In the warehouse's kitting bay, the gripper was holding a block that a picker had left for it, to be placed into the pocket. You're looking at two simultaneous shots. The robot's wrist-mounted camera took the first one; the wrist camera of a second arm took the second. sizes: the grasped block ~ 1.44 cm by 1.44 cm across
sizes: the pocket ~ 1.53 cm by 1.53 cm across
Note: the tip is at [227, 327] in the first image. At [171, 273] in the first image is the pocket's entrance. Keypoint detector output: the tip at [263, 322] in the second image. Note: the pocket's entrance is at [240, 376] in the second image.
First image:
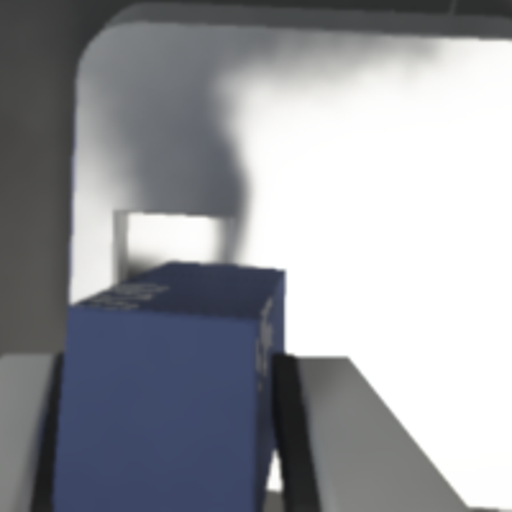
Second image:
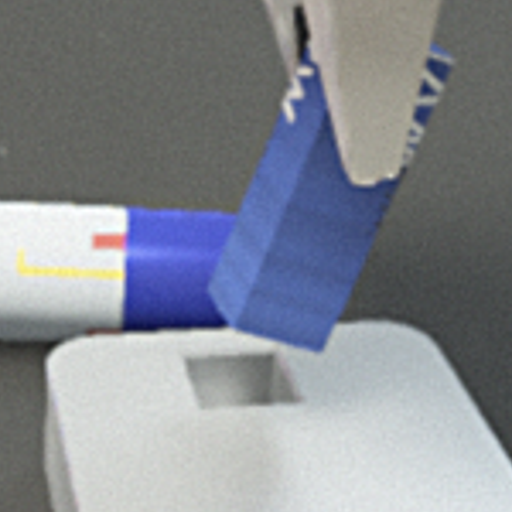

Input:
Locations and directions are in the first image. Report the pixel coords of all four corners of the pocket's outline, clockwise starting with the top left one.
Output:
[118, 215], [228, 221], [225, 331], [115, 324]
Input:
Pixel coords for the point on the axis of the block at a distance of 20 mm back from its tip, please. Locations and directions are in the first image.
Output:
[204, 358]
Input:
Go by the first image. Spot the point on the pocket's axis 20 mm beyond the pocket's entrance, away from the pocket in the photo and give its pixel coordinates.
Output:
[158, 352]
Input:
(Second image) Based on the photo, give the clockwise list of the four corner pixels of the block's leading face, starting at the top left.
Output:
[206, 290], [291, 313], [321, 355], [232, 331]
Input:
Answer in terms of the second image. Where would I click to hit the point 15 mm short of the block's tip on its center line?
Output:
[303, 230]
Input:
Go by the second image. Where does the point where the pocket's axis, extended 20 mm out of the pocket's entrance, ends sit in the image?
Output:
[251, 263]
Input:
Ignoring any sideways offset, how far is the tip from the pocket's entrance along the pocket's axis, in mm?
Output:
14.5 mm
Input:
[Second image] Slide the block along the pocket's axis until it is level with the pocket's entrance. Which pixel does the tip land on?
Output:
[254, 404]
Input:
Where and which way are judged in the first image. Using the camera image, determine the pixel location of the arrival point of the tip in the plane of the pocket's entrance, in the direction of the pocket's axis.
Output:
[228, 273]
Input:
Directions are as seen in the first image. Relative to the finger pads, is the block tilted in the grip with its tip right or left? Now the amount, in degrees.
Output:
10 degrees right
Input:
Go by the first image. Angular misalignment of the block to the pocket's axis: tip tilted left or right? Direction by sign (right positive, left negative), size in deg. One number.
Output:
8
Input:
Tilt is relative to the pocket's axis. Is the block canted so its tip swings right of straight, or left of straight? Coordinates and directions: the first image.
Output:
Right
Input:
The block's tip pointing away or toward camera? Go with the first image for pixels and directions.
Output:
away
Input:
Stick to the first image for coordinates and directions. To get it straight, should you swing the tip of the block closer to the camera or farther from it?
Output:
closer
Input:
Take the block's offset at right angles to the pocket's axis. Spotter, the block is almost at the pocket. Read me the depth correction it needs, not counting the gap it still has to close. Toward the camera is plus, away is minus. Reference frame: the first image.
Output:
-1.0 mm
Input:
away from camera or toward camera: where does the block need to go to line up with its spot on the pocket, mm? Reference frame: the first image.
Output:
away from camera, 1.0 mm
